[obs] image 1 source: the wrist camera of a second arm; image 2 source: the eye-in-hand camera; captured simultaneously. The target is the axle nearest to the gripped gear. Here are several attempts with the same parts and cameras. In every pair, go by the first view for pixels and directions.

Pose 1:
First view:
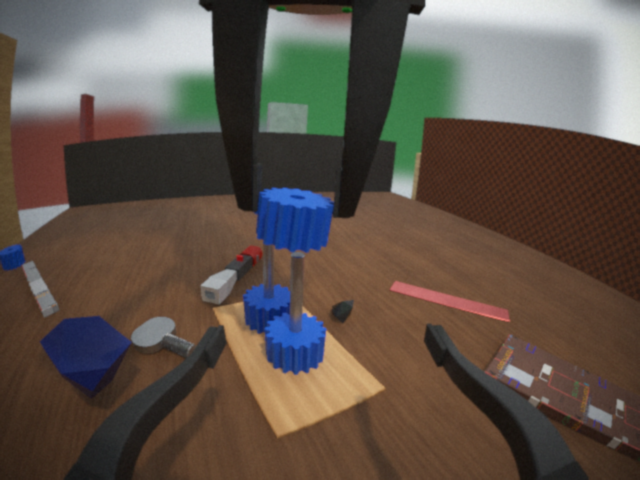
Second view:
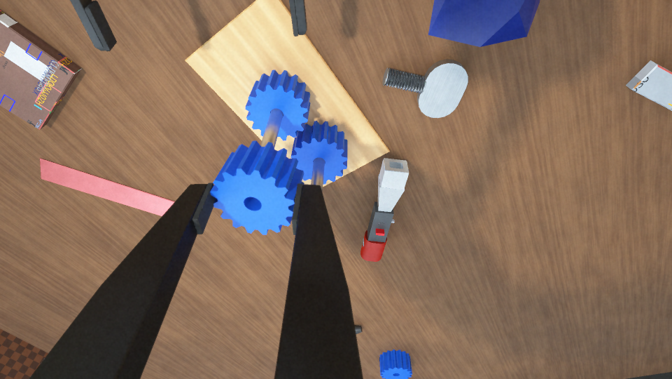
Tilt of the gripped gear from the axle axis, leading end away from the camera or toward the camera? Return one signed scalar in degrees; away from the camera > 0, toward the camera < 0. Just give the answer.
2

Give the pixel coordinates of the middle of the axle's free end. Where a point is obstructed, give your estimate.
(297, 254)

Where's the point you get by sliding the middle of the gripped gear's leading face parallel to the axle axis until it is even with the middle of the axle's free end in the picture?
(291, 254)

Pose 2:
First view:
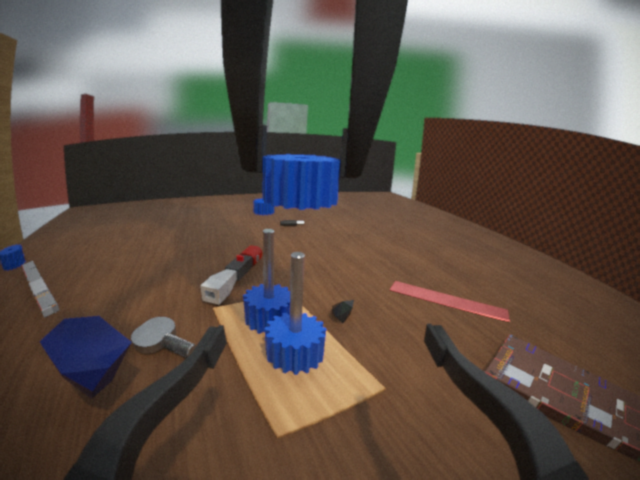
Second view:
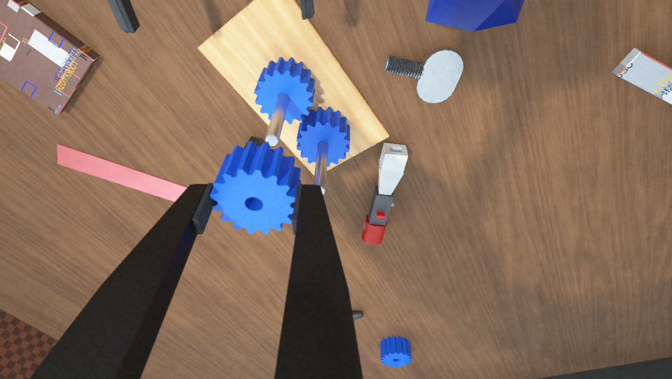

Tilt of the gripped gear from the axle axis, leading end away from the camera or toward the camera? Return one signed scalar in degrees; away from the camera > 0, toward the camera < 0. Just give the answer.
1

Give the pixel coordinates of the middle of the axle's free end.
(297, 254)

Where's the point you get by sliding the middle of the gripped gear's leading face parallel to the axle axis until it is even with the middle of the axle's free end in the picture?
(297, 254)

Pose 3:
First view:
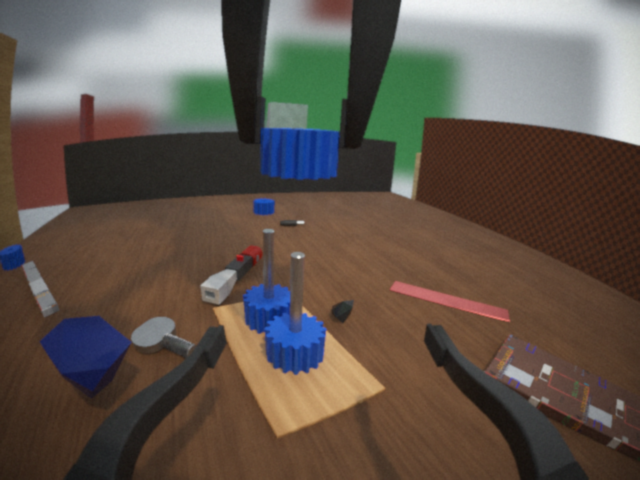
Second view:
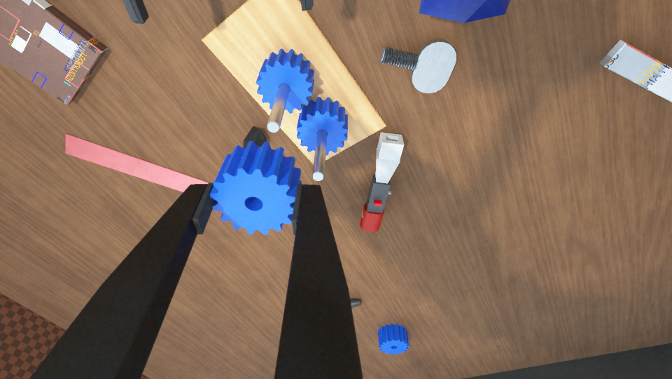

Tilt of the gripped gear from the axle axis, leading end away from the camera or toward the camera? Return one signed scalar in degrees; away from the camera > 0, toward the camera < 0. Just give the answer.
2

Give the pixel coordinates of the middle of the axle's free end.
(297, 254)

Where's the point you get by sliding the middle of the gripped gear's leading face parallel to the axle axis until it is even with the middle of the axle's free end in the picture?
(295, 253)
